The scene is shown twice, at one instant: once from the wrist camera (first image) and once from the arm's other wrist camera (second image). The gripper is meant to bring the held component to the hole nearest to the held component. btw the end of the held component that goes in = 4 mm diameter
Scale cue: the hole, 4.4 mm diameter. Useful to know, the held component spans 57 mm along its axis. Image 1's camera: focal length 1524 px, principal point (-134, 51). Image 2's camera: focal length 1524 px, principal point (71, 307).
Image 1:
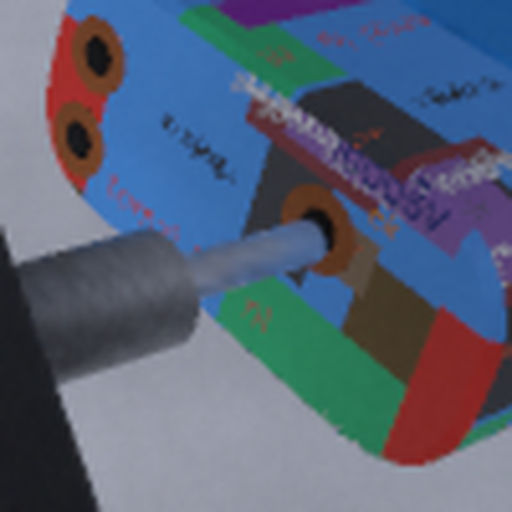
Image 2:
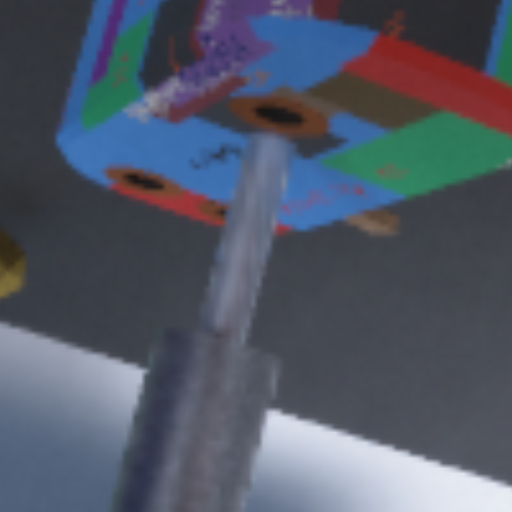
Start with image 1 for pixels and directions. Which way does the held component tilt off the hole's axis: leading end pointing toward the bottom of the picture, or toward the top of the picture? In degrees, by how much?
1° down
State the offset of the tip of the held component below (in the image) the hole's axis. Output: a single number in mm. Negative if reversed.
+0.7
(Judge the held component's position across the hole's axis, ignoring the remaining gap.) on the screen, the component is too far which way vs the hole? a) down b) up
a
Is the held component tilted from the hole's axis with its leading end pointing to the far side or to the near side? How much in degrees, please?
2° to the near side
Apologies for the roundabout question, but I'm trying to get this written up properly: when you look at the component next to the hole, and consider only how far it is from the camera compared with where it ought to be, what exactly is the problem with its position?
It's too close to the camera
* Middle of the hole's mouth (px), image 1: (317, 229)
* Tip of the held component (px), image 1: (313, 240)
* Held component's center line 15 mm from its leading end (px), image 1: (185, 279)
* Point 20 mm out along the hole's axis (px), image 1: (153, 283)
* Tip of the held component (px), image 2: (273, 135)
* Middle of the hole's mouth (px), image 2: (279, 115)
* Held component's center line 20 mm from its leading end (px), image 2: (212, 371)
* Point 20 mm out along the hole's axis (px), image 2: (219, 344)
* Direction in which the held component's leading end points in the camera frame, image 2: [0.26, -0.95, 0.14]
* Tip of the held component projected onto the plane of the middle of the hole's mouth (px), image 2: (280, 108)
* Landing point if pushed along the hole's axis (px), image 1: (332, 234)
